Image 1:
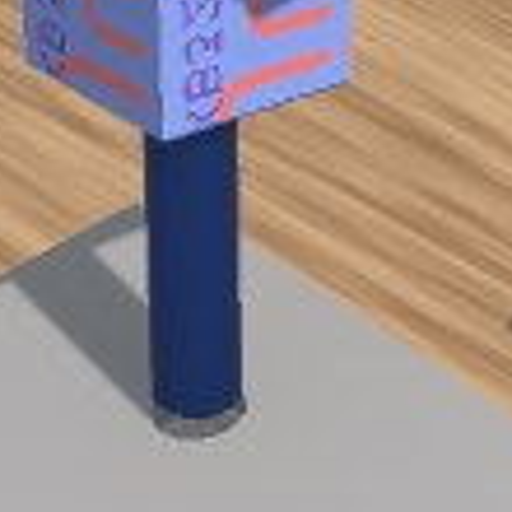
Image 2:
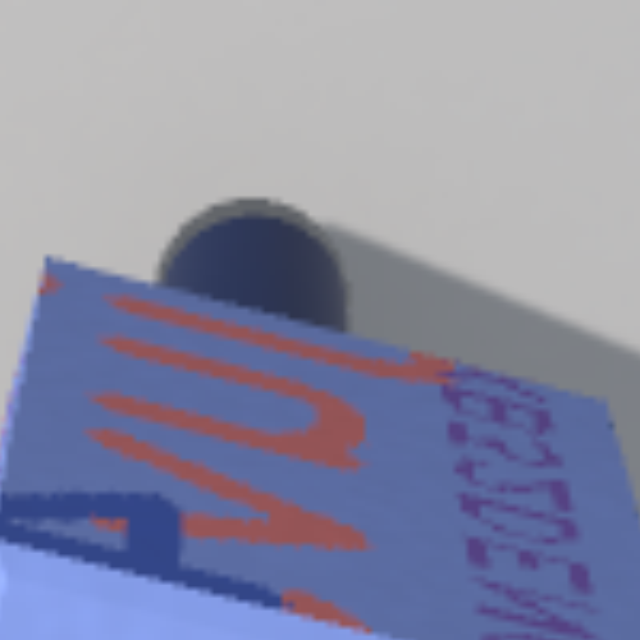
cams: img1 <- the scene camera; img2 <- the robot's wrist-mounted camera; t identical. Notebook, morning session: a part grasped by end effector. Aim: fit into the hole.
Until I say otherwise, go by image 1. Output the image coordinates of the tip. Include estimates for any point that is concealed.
(196, 401)
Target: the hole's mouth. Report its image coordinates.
(198, 409)
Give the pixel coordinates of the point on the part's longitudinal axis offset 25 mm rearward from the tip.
(188, 56)
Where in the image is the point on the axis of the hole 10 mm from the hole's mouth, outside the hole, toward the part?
(177, 289)
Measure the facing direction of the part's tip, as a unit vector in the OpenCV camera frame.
[-0.03, 0.87, 0.49]
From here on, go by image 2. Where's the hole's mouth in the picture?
(251, 294)
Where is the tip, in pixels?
(253, 297)
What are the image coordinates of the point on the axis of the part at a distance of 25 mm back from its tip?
(252, 602)
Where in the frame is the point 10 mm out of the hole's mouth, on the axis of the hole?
(250, 335)
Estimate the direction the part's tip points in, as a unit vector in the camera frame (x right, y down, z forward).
[0.00, -0.36, 0.93]
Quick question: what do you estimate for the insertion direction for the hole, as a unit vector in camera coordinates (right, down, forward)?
[0.00, -0.17, 0.99]
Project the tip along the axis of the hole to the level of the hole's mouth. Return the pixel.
(253, 295)
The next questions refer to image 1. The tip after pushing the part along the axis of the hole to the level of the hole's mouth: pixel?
(198, 408)
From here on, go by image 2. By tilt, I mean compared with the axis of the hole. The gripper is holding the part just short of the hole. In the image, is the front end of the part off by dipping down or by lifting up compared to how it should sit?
up
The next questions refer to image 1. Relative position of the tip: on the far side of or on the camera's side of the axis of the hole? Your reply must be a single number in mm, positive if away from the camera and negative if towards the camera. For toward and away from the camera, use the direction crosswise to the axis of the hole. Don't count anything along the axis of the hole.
0.1
